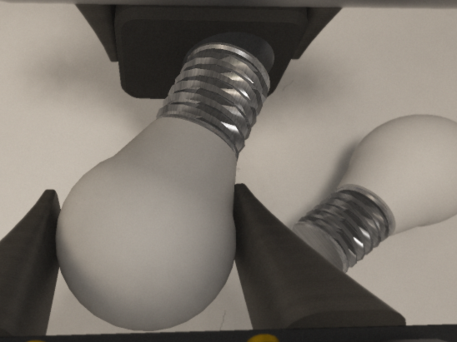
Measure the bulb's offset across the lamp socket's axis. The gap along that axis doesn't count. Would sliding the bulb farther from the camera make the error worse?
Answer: No

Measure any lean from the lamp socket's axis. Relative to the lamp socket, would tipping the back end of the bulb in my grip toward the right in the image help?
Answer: Yes

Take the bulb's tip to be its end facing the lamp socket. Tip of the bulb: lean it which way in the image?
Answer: Left
